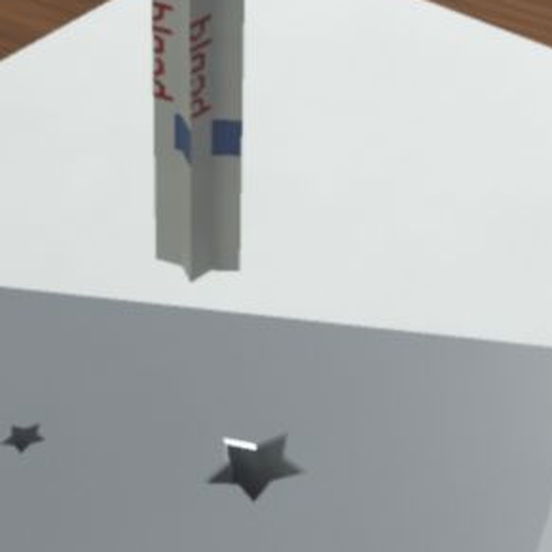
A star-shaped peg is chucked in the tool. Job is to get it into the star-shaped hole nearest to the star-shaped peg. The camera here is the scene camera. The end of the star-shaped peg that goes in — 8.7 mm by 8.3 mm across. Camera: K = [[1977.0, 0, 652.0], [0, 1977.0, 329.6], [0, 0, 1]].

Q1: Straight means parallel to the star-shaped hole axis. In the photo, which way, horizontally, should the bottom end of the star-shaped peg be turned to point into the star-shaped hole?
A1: Right
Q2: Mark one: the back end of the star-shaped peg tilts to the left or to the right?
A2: right
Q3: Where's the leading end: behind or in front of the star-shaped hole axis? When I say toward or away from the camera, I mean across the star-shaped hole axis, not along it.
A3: in front
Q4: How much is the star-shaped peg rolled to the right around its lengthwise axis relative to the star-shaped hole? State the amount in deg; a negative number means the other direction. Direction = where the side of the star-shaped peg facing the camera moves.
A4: -10
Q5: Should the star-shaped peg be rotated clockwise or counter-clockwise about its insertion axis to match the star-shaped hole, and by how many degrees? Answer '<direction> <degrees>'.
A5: counter-clockwise 10
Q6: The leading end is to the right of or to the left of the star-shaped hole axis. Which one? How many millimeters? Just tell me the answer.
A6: left, 1 mm
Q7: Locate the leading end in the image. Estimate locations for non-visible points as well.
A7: (201, 257)
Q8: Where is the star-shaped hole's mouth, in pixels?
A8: (254, 465)
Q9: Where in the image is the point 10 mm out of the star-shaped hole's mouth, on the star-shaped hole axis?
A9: (241, 400)
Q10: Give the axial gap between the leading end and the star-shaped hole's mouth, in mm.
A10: 32 mm
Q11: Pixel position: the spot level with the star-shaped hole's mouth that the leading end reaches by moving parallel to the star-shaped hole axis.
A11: (246, 479)
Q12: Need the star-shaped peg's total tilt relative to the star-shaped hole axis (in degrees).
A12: 9 deg
